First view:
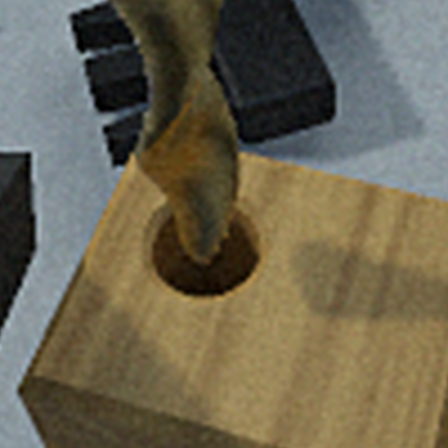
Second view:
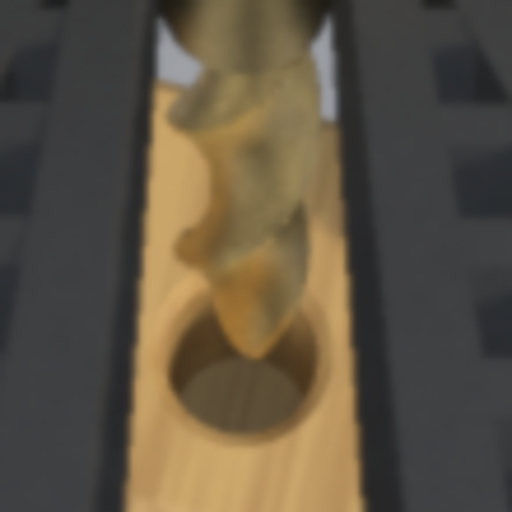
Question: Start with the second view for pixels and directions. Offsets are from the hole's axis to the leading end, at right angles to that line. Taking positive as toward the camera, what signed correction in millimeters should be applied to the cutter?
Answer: +2 mm
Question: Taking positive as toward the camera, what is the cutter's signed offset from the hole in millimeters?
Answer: -2 mm
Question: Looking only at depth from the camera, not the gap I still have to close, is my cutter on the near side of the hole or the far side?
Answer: It's on the far side.
